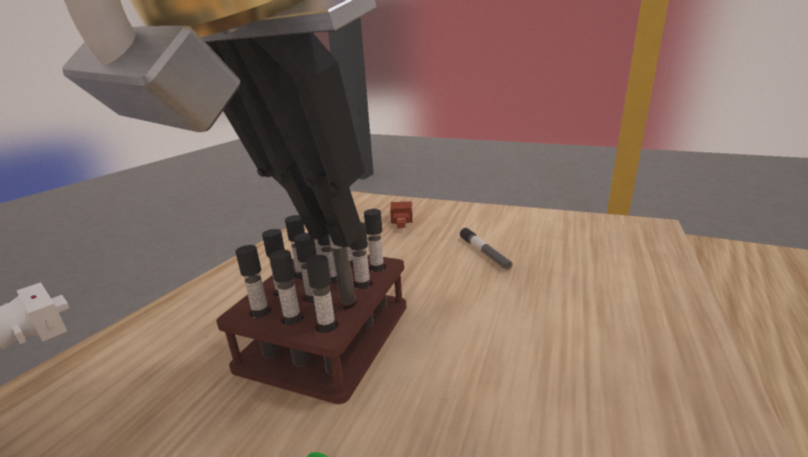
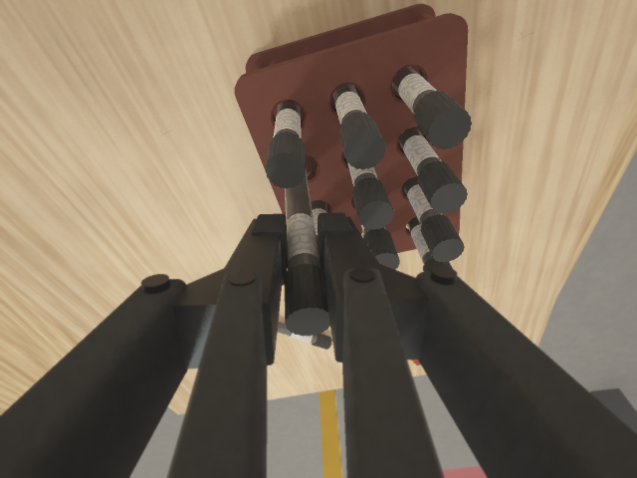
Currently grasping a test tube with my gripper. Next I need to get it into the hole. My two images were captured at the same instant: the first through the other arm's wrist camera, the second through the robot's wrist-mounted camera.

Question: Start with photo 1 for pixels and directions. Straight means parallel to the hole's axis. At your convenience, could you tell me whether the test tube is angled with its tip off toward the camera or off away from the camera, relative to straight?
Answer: Toward

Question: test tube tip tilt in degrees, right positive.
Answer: 2

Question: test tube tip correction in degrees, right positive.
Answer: -2

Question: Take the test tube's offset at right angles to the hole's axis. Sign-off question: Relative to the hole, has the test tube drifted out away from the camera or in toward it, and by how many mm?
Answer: In toward the camera, 4.4 mm

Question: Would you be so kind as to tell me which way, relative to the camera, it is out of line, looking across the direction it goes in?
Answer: Toward the camera

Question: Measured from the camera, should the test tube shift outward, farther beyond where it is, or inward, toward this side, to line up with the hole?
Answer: Outward

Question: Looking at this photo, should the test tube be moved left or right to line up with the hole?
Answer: It should be moved left.
